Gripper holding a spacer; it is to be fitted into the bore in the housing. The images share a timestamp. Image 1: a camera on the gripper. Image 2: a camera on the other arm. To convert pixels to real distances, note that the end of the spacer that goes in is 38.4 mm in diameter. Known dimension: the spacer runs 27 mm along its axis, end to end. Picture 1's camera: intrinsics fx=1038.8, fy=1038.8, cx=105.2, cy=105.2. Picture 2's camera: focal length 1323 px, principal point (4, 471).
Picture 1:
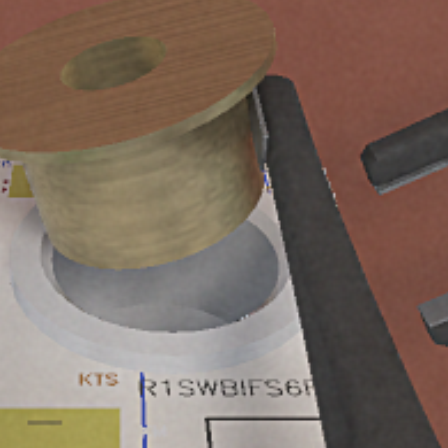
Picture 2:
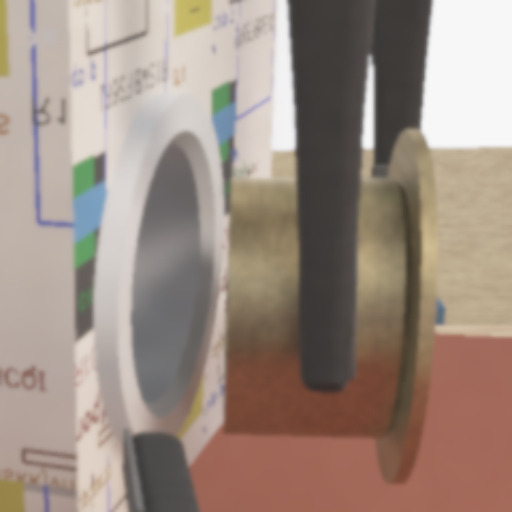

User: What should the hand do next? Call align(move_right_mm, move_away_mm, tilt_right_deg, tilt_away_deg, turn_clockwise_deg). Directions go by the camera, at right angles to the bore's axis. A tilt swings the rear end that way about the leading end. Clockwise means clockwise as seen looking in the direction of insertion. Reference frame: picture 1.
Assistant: align(2.3, -4.7, 15, 1, 0)
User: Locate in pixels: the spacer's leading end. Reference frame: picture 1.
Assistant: (153, 197)
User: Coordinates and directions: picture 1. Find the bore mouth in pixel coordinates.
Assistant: (165, 249)
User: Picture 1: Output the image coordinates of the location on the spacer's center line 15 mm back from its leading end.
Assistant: (131, 123)
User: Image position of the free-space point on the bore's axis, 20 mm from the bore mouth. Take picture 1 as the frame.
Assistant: (168, 148)
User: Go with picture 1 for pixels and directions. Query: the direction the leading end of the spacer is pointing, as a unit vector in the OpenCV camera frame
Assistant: [0.26, 0.85, 0.45]
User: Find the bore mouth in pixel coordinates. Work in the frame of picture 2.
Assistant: (176, 276)
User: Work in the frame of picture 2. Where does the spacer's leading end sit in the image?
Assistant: (226, 307)
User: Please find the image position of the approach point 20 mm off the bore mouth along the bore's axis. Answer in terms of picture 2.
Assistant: (309, 287)
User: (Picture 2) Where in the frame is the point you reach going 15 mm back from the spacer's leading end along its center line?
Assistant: (327, 309)
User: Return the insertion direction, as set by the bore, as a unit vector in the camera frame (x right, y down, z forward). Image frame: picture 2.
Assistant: [-0.91, -0.13, 0.39]
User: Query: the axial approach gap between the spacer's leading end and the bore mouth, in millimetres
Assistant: 7.4
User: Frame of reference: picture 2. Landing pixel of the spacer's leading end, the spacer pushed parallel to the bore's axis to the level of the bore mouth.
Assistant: (180, 303)
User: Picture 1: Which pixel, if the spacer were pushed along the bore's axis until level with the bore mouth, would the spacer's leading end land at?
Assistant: (152, 232)
